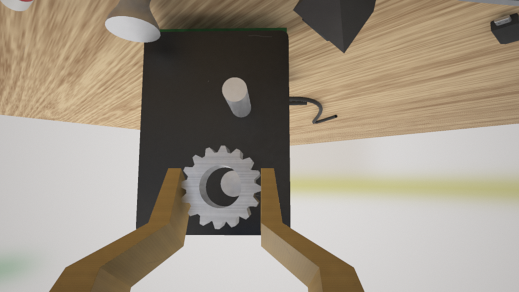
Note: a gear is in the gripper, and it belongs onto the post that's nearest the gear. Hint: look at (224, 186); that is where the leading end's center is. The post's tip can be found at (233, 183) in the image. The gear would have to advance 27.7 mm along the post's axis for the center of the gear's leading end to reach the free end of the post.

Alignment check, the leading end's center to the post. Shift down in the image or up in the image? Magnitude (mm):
0.3 mm up
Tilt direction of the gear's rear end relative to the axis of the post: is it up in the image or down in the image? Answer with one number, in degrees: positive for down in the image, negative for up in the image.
-3
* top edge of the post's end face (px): (233, 170)
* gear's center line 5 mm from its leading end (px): (222, 186)
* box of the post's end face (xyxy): [220, 170, 246, 196]
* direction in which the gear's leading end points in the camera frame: [0.05, 0.15, 0.99]
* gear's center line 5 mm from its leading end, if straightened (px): (222, 187)
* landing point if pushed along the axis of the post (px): (233, 184)
